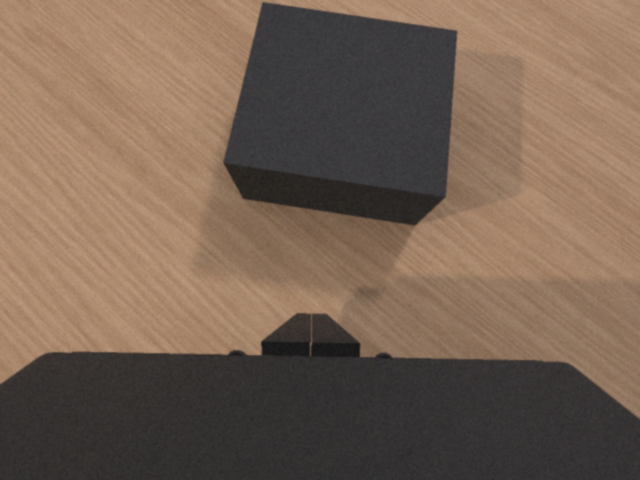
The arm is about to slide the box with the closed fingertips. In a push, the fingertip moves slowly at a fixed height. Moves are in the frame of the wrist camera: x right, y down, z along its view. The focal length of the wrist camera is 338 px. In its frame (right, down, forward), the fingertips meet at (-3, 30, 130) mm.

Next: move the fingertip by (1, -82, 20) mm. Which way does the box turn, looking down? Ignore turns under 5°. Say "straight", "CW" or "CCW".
CW
